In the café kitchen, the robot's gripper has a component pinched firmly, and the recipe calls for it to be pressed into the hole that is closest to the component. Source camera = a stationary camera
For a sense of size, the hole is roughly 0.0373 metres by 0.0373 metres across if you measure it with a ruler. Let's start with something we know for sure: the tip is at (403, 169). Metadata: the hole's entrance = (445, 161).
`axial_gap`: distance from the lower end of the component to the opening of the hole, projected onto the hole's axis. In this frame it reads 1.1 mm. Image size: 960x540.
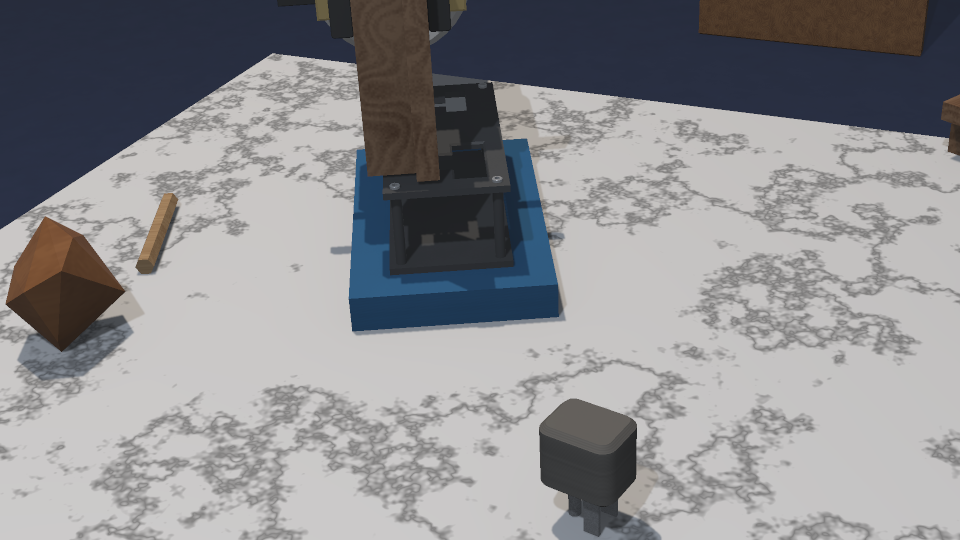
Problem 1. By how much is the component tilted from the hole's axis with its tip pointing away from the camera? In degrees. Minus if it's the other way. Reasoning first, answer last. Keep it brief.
If it were straight, the component would be seen about 65° from end-on
It's seen about 68° from end-on
Its top leans 68 - 65 = 3° away from the camera, so its tip points towards the camera
=> -3

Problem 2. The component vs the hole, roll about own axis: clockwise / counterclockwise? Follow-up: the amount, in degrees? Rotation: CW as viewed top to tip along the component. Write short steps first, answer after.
Across its tip, its midline runs from (368, 171) to (439, 166)
Matched to the hole, that would run from (368, 171) to (439, 166)
So it's rolled about 0°
=> 0°

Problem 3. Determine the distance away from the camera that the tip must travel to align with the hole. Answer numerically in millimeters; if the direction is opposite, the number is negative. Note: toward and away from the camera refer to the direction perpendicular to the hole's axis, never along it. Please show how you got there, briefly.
Tip at (403, 169), hole at (445, 161)
Gap along the axis ≈ 1.1 mm
Pushed straight in, it lands at (403, 171)
Its miss has a component of 7.2 px towards the camera
Scale that way ≈ 0.92 px/mm
Offset = 7.2 / 0.92 = 7.8 mm
=> 7.8
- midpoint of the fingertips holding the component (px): (389, 14)
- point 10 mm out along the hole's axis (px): (443, 141)
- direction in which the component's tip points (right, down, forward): [0.06, 0.90, 0.44]
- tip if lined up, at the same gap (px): (445, 159)
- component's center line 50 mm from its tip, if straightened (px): (395, 66)
